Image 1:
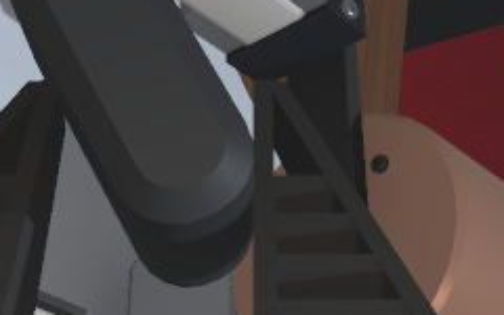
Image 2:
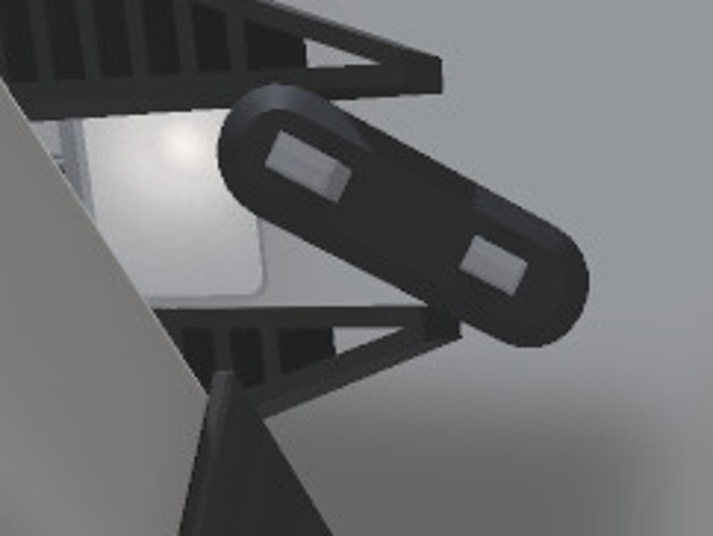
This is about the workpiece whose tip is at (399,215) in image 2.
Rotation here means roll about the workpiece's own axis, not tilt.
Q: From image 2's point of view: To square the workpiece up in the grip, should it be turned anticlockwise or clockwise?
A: anticlockwise
